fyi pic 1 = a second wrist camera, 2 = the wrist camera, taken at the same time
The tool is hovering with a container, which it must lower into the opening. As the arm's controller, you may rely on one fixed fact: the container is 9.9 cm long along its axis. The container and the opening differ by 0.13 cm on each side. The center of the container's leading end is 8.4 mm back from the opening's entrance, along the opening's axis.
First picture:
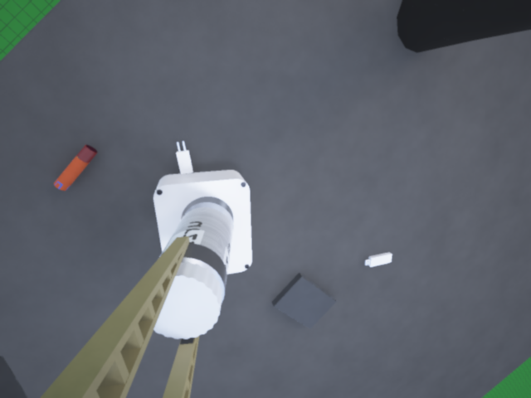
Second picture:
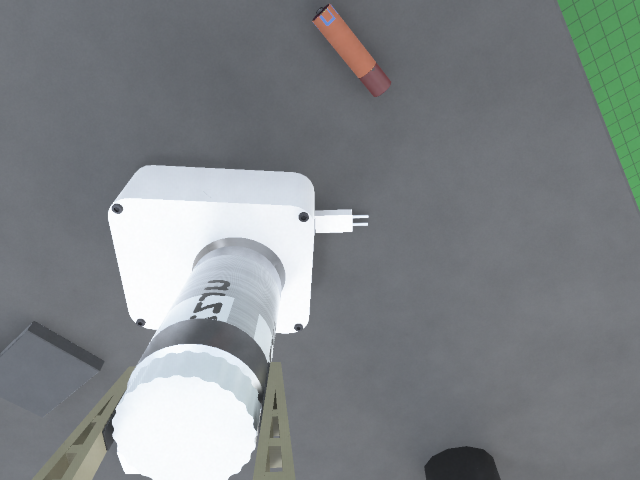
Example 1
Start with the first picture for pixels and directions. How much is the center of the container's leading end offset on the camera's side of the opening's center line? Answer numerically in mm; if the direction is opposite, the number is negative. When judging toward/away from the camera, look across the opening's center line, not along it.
0

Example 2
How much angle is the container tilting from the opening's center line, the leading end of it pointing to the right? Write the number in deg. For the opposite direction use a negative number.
+13

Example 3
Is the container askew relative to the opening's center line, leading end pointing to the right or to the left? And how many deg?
13° right

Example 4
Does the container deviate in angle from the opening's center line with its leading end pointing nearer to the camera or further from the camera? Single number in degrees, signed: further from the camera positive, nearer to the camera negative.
0
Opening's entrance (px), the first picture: (207, 221)
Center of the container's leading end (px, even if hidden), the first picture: (208, 225)
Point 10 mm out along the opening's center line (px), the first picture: (208, 225)
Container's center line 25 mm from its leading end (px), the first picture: (203, 239)
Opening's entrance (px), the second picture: (239, 276)
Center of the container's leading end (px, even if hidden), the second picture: (236, 286)
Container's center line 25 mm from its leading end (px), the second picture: (227, 311)
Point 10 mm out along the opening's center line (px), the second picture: (236, 288)
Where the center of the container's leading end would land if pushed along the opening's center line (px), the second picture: (238, 275)
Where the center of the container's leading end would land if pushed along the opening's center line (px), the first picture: (207, 221)

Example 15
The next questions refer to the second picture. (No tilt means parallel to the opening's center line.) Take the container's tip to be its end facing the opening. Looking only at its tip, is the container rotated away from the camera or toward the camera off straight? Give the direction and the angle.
Away from the camera, 12°
